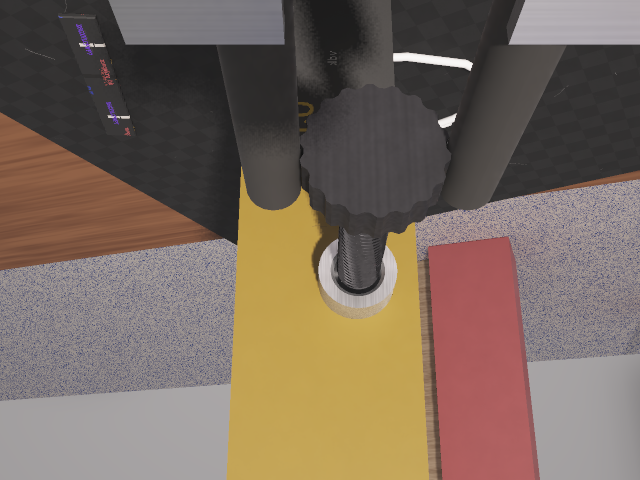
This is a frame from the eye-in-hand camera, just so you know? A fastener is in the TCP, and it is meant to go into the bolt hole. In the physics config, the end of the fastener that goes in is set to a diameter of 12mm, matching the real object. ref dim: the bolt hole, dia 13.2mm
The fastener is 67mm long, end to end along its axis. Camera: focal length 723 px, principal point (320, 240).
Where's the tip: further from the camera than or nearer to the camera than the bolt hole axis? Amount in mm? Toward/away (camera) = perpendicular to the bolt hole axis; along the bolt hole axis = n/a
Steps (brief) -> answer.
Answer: Tip at (358, 269), bolt hole at (357, 270)
Gap along the axis ≈ 1.2 mm
Pushed straight in, it lands at (358, 271)
Its miss has a component of 1.2 px nearer to the camera
Scale that way ≈ 3.4 px/mm
Offset = 1.2 / 3.4 = 0.4 mm
So: 0.4 mm nearer
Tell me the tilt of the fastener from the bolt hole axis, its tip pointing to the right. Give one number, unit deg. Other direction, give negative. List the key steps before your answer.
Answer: Tip at (358, 269)
50 mm back along its center line: (369, 188)
If it were straight, that would be at (369, 187)
The difference has a component of 0.4 px to the left
At about 4.76 px/mm, that's 0.4 / 4.76 = 0.1 mm
Its rear end leans asin(0.1 / 50) = 0° that way
So: 0
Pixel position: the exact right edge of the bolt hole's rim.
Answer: (381, 273)
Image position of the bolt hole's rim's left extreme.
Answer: (334, 266)
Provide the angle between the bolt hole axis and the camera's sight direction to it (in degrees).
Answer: 20
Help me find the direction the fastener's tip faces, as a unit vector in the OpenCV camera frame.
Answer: [0.00, 0.38, 0.92]
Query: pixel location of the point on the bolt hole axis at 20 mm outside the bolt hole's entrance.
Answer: (361, 242)
